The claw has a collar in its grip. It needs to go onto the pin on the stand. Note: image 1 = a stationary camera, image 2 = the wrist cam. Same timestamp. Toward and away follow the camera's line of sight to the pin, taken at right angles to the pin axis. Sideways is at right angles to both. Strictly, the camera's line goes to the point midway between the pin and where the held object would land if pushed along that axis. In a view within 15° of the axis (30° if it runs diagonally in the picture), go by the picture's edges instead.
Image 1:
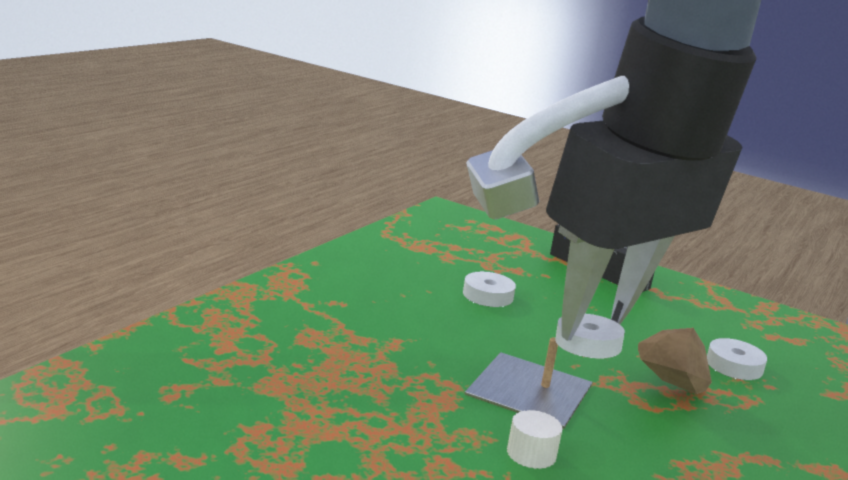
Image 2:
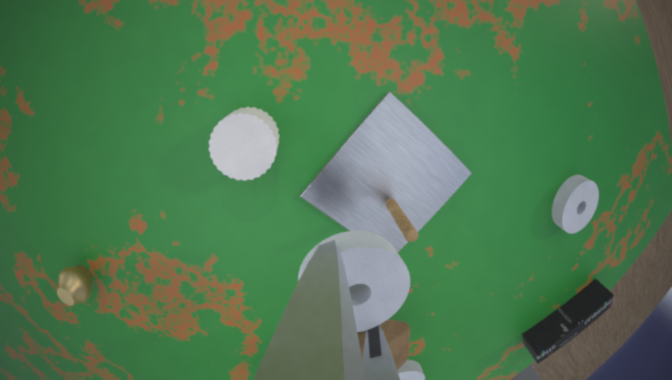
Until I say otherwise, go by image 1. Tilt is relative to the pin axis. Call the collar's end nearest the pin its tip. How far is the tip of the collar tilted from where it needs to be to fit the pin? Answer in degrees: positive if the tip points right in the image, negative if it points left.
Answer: +3°
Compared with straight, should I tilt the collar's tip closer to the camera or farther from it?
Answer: Farther from the camera.
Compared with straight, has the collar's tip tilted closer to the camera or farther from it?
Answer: Closer to the camera.
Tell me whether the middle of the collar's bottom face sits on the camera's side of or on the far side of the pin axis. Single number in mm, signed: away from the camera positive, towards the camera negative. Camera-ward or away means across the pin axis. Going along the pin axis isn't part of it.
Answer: -22.4
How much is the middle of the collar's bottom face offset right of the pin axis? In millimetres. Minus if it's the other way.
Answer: +22.6
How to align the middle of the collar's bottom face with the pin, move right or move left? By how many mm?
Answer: Left, 22.6 mm
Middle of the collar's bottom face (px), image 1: (588, 344)
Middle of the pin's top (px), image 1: (554, 339)
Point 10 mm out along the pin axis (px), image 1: (557, 326)
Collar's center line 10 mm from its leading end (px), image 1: (590, 330)
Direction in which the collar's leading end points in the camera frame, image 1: [-0.09, 0.95, 0.31]
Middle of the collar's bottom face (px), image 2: (350, 275)
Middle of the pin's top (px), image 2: (412, 236)
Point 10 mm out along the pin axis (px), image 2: (419, 248)
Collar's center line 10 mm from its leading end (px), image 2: (355, 290)
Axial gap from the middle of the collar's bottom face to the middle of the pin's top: 12.5 mm
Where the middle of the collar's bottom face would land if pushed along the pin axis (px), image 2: (345, 258)
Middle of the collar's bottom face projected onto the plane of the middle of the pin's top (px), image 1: (584, 360)
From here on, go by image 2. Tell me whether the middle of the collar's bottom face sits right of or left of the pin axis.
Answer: Left
